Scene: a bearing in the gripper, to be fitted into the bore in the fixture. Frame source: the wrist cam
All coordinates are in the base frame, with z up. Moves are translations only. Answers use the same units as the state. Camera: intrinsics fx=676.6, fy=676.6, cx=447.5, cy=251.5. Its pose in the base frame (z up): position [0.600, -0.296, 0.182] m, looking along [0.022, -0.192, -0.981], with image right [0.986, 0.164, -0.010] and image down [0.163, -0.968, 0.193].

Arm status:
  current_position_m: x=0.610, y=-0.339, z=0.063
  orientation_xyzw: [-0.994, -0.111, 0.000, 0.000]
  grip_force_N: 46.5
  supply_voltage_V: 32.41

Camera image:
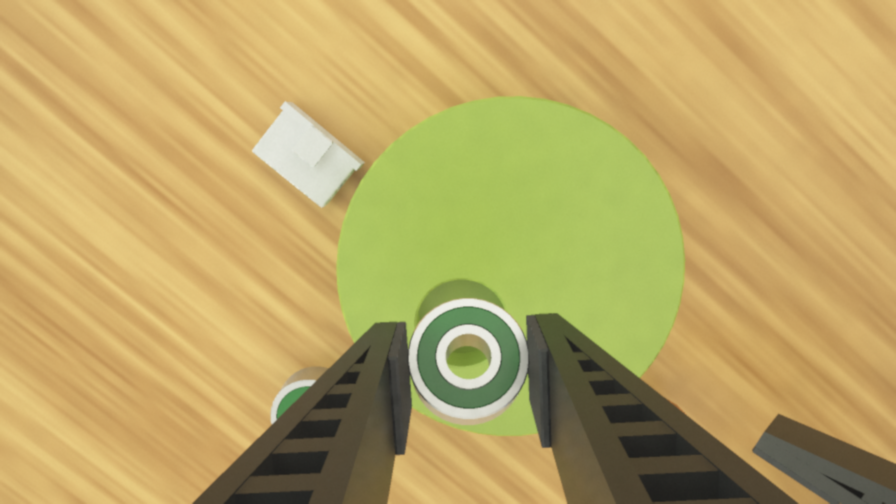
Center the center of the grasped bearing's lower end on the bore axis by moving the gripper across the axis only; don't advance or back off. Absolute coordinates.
x=0.610, y=-0.341, z=0.063
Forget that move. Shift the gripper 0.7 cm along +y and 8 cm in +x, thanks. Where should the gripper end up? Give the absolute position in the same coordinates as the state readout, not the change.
x=0.690, y=-0.332, z=0.063
